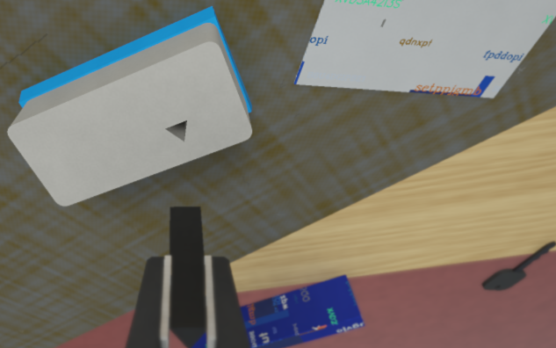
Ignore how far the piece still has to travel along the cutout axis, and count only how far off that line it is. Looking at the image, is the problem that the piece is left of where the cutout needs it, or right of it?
It's right of it.
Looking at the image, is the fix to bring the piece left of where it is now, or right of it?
The fix is to bring it left.
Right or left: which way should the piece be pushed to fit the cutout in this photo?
It should be pushed to the left.
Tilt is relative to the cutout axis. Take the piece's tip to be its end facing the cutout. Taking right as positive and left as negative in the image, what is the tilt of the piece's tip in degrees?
-2°
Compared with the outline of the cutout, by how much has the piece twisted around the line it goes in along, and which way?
Clockwise, 23°.
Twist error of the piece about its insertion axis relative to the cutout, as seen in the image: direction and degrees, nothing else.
clockwise 23°
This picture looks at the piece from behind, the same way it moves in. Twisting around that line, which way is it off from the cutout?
Clockwise.
